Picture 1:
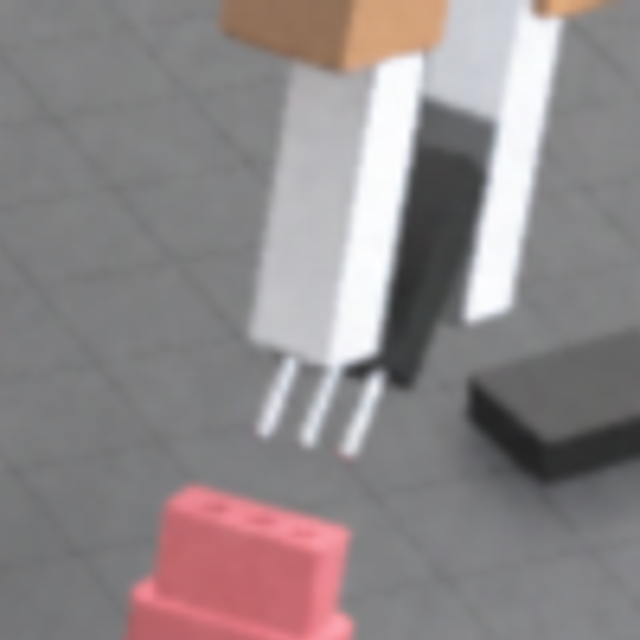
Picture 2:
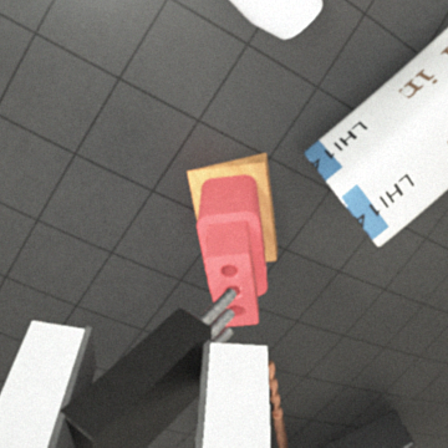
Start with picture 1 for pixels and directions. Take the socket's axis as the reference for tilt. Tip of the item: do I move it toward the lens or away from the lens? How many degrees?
Away from the lens, 33°
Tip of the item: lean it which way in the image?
Right
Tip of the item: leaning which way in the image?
Left
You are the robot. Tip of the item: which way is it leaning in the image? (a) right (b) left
b
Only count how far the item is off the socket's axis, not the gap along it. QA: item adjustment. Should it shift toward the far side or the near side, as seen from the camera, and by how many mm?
Far side, 1.3 mm
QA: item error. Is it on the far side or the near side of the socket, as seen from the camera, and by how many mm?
Near side, 1.3 mm
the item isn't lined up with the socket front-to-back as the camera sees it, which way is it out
forward, toward the camera
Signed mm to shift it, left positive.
3.5 mm
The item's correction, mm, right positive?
-3.5 mm
